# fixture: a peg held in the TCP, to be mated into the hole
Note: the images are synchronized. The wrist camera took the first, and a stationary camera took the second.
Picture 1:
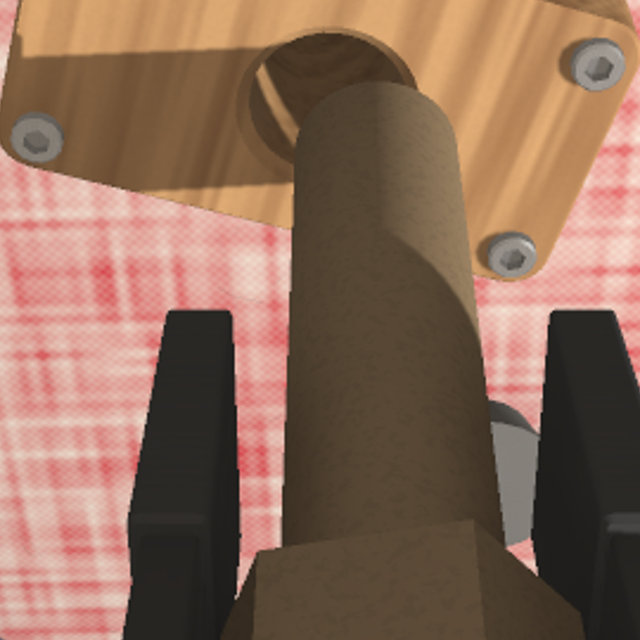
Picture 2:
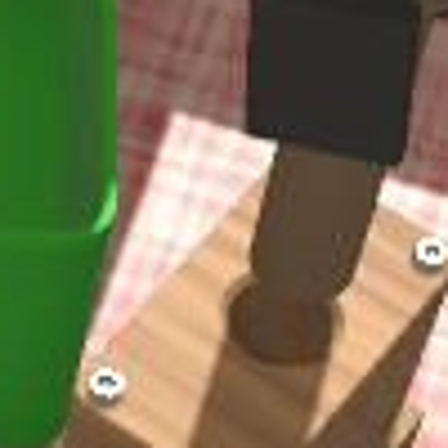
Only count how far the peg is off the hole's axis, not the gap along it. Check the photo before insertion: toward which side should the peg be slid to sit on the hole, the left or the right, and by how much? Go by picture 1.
The left, 5.8 mm
